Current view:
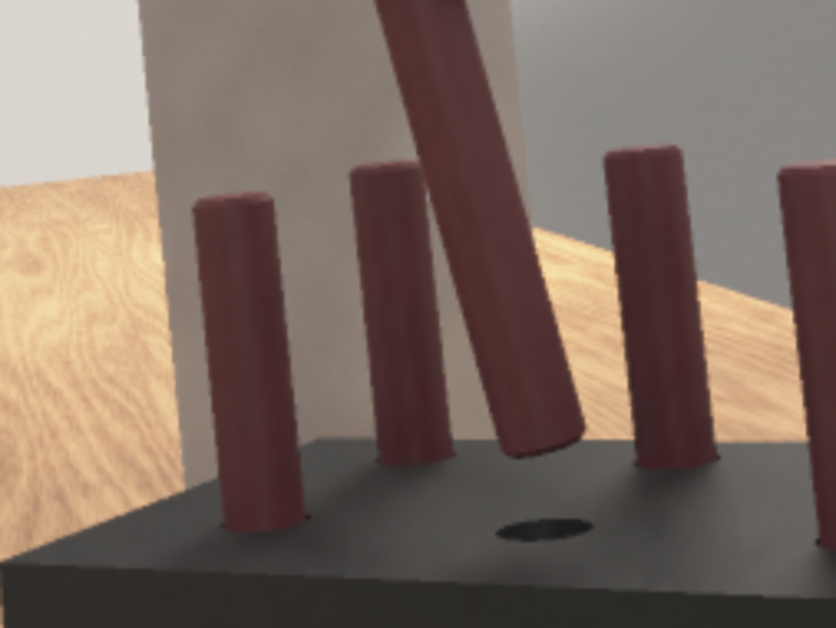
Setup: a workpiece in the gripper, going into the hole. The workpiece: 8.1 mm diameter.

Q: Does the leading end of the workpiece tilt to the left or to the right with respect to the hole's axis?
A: Right
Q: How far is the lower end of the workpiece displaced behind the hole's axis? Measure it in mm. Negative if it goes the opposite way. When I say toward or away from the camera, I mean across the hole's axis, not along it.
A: -0.5
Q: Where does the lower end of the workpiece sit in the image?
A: (545, 446)
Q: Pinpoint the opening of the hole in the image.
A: (544, 529)
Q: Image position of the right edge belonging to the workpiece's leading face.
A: (582, 437)
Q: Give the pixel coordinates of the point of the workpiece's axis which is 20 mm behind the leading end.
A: (485, 232)
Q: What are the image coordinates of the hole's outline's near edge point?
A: (545, 540)
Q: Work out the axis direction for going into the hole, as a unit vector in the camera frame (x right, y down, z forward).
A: [0.10, 0.99, -0.07]
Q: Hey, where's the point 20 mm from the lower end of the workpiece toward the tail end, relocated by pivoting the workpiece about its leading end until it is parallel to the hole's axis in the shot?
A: (521, 225)
